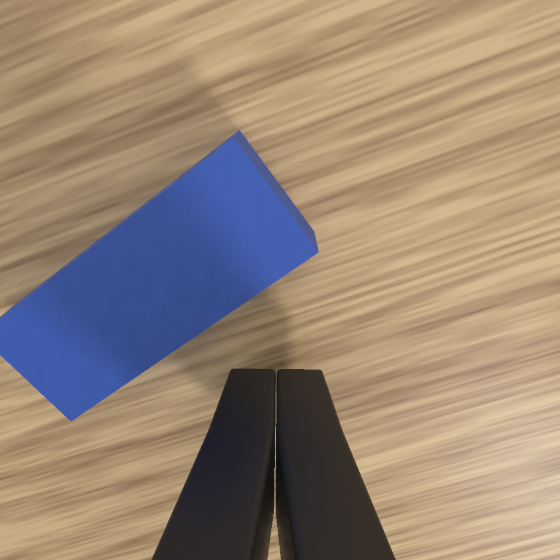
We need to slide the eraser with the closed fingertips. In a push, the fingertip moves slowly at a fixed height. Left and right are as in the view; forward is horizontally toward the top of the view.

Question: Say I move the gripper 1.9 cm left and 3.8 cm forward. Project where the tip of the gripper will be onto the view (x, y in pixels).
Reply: [166, 232]

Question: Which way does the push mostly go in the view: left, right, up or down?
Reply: up

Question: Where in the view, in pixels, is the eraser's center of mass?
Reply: [151, 281]

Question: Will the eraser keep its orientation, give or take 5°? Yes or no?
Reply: No

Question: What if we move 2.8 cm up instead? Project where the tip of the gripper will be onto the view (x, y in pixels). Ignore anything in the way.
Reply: [274, 515]

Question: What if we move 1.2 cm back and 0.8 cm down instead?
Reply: [276, 431]

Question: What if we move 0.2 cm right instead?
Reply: [284, 407]
